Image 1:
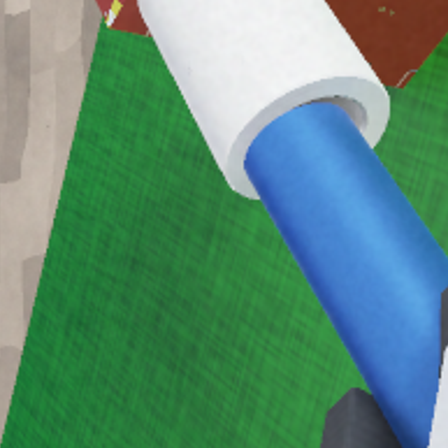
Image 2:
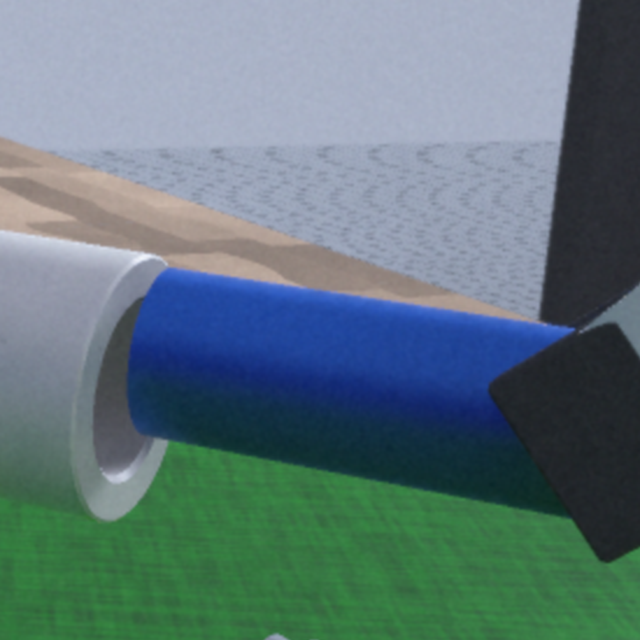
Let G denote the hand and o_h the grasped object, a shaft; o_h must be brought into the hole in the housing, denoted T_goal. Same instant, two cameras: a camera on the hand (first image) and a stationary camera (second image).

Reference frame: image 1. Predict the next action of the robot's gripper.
Shift the shaft 2.2 mm right and 4.3 mm away from the camera. Then slide it straight in.
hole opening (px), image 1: (311,141)
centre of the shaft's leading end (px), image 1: (299,146)
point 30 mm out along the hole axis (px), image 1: (393,278)
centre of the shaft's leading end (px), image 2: (159,352)
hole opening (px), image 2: (133,389)
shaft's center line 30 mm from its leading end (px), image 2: (421,397)
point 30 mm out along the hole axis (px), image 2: (388,439)
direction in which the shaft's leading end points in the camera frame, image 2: [-0.89, -0.15, 0.44]
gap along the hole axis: 2.5 mm
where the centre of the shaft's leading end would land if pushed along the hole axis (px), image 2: (139,348)
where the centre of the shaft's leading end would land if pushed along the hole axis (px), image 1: (292,135)
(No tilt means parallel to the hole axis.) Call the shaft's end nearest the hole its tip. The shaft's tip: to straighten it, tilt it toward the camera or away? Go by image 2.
Away, by 1.9°.
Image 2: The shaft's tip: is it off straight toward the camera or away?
Toward, by 1.9°.
